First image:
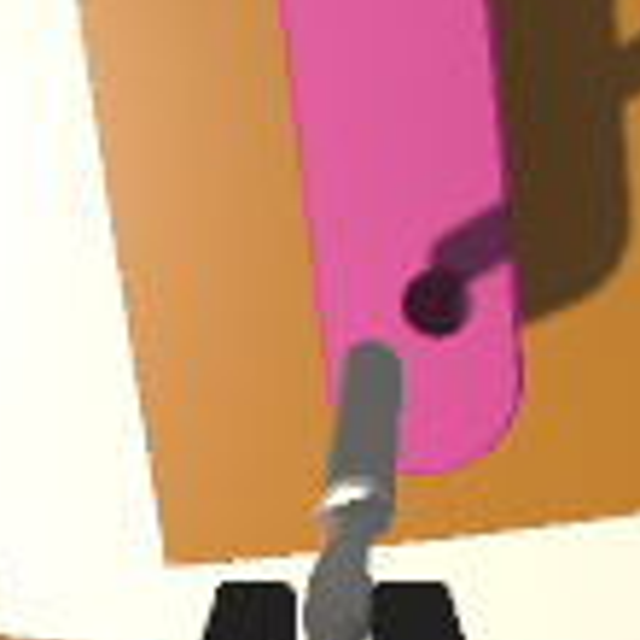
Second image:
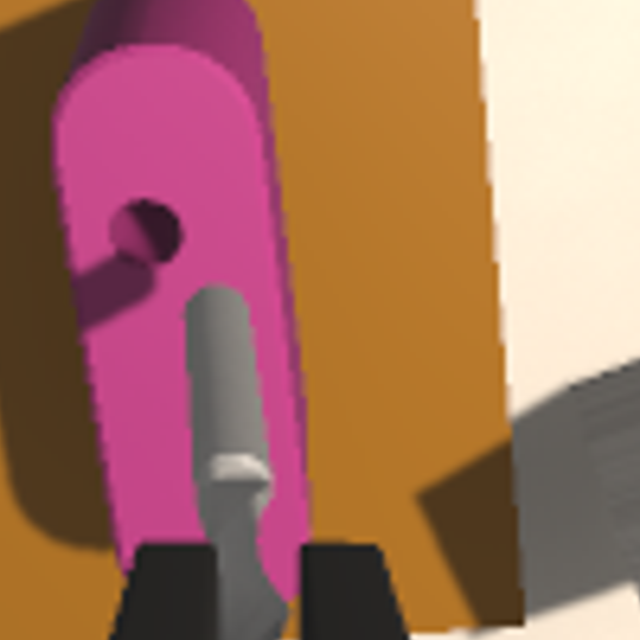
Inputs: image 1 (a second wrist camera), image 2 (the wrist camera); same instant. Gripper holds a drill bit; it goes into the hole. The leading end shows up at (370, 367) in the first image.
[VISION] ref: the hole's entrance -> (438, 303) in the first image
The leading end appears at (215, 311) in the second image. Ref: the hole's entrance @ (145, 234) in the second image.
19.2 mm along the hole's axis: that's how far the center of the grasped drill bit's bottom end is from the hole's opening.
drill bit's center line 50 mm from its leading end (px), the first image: (345, 609)
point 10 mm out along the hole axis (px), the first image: (445, 334)
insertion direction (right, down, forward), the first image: [0.05, -0.24, 0.97]
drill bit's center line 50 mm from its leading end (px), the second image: (245, 611)
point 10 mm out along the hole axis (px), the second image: (138, 272)
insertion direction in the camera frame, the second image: [0.08, -0.32, 0.95]
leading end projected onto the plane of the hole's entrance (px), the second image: (221, 234)
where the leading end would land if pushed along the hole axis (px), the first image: (364, 305)
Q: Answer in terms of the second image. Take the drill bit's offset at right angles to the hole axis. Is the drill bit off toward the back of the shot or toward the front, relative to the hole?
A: Toward the front
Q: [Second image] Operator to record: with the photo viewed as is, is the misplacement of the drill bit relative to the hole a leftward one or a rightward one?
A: Rightward
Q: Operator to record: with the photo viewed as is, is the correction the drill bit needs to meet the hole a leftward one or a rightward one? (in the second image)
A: Leftward
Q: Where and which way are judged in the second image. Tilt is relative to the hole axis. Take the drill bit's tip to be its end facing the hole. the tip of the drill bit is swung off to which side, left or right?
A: left
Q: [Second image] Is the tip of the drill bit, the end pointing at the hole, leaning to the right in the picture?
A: No
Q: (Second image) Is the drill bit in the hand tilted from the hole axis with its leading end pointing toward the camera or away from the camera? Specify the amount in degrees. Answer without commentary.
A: away, 1 degree
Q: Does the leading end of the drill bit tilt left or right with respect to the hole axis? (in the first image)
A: right
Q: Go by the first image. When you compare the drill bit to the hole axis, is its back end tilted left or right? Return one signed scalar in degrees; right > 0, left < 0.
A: -4
